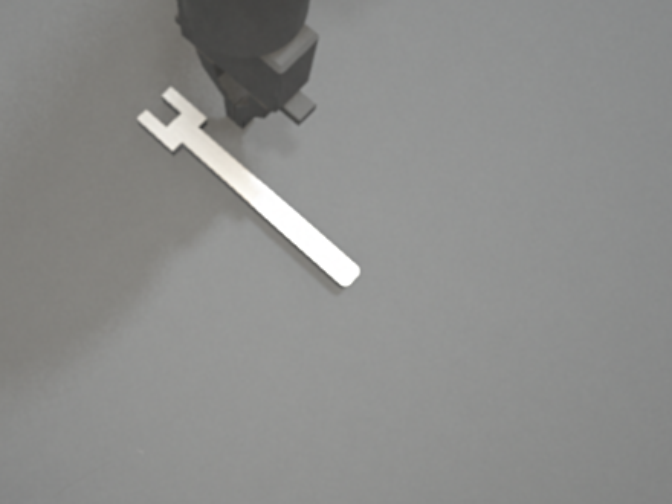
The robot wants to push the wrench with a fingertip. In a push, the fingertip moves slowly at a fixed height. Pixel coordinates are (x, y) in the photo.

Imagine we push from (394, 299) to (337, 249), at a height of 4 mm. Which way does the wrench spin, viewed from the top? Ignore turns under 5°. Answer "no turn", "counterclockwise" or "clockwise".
no turn
